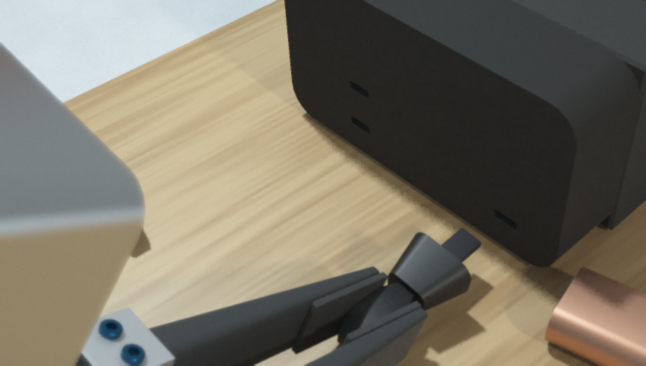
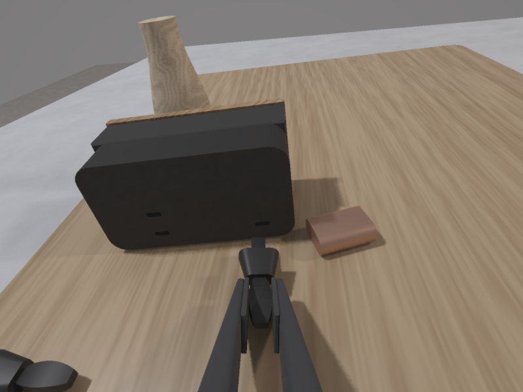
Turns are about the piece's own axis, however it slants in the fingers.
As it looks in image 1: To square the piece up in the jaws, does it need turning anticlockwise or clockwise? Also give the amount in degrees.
anticlockwise, 1°
